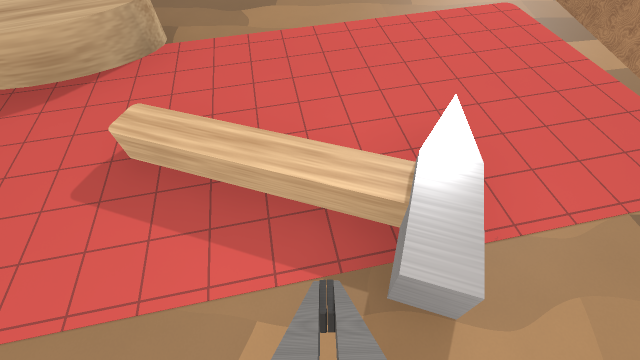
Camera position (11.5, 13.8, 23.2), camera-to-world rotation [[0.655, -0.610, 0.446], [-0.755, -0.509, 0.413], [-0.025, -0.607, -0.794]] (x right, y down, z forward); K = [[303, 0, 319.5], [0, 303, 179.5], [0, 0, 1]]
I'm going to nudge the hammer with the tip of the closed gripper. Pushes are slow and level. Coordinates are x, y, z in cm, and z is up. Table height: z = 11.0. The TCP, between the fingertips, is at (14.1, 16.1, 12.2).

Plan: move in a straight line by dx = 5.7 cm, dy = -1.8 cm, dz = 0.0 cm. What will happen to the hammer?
It slides, and turns counterclockwise by about 30° (seen from above).
